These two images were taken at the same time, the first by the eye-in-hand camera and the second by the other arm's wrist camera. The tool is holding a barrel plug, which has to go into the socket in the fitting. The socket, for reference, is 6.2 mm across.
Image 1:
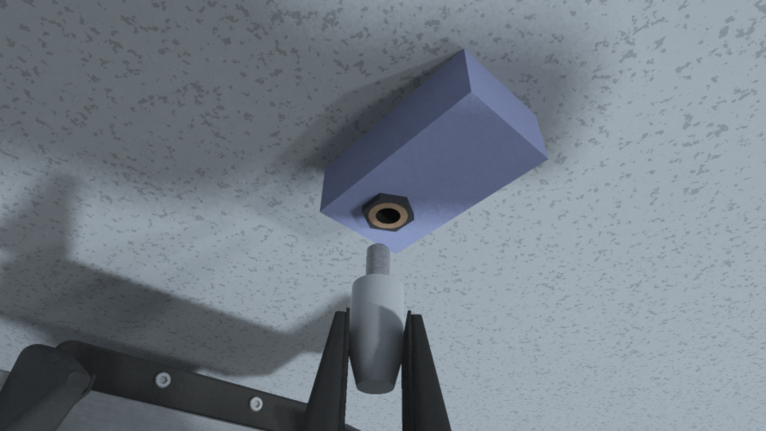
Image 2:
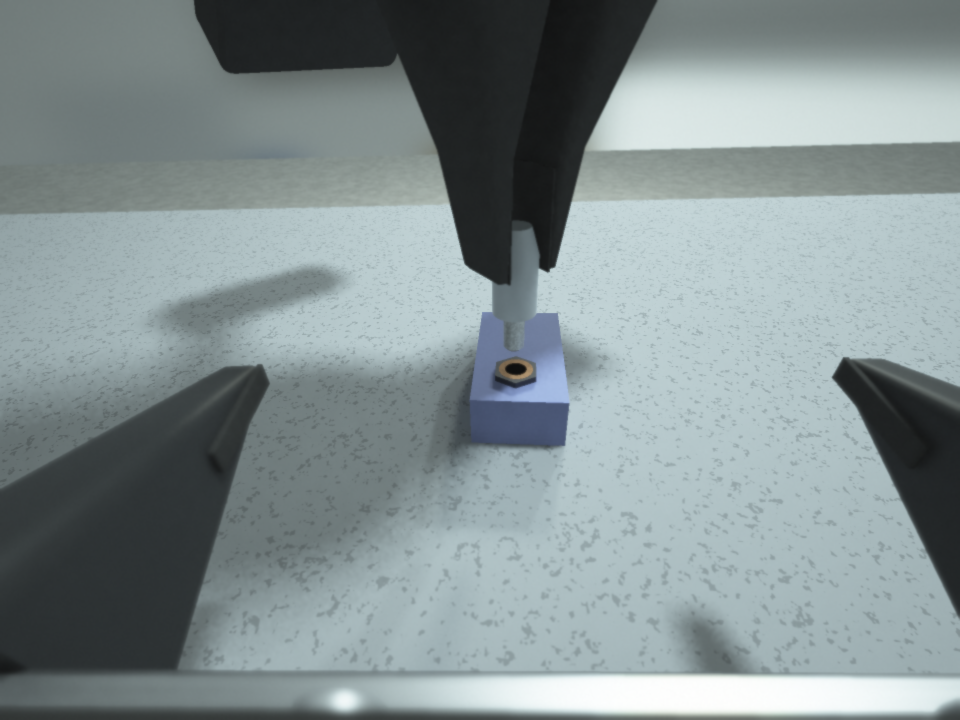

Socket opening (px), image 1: (388, 216)
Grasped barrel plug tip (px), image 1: (378, 248)
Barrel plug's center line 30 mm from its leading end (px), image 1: (375, 370)
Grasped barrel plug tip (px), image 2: (513, 347)
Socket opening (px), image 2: (515, 369)
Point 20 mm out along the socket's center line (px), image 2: (517, 306)
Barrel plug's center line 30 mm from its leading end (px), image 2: (515, 239)
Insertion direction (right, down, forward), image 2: [0.03, 0.84, 0.54]
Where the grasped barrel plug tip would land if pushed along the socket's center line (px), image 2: (513, 374)
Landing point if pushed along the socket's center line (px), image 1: (379, 219)

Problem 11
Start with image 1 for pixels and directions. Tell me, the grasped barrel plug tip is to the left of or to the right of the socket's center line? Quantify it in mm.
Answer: Left, 2.2 mm

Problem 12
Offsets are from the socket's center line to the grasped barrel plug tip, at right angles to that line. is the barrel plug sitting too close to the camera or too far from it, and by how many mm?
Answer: too far from the camera, 1.4 mm

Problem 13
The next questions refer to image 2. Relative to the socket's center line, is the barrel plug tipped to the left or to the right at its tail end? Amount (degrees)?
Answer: 0°
